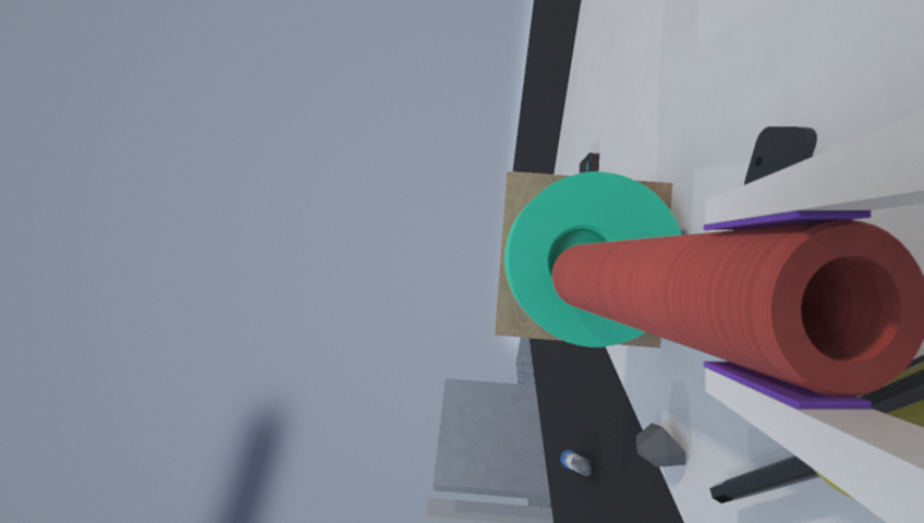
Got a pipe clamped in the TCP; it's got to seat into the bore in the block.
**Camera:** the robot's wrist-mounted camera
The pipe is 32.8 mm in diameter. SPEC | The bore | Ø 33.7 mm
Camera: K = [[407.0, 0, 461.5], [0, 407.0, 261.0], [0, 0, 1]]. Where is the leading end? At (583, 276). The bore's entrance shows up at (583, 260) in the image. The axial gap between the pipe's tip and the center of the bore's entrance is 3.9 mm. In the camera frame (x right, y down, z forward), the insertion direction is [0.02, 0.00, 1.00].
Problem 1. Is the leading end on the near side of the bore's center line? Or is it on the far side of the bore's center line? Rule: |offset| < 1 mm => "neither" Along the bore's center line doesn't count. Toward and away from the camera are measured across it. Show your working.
Leading end at (583, 276), bore at (583, 260)
Gap along the axis ≈ 3.9 mm
Pushed straight in, it lands at (581, 276)
Its miss has a component of 1.1 px to the near side
Scale that way ≈ 1.93 px/mm
Offset = 1.1 / 1.93 = 0.6 mm
Answer: neither
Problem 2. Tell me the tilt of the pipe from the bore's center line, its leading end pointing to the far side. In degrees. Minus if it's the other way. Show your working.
If it were straight, the pipe would be seen about 16° from end-on
It's seen about 20° from end-on
Its tail end leans 20 - 16 = 4° to the far side, so its leading end points to the near side
Answer: -4
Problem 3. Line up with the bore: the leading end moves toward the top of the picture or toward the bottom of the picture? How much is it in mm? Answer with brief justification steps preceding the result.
Leading end at (583, 276), bore at (583, 260)
Gap along the axis ≈ 3.9 mm
Pushed straight in, it lands at (581, 276)
Its miss has a component of 15.3 px toward the bottom of the picture
Scale that way ≈ 1.92 px/mm
Offset = 15.3 / 1.92 = 8.0 mm
Answer: 8.0 mm up
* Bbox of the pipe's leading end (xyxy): [552, 244, 614, 308]
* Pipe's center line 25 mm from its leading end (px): (603, 278)
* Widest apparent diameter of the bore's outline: 65 px
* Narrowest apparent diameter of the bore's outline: 64 px
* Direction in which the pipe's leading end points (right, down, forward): [-0.06, -0.01, 1.00]
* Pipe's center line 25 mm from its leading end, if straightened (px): (599, 278)
